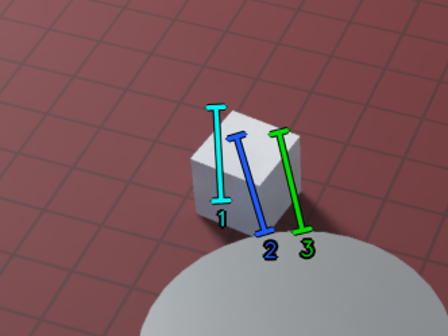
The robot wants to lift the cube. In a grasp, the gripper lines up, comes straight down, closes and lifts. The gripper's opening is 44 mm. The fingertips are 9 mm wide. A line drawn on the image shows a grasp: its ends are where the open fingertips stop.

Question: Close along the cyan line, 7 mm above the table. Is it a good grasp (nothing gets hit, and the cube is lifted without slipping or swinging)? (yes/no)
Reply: no
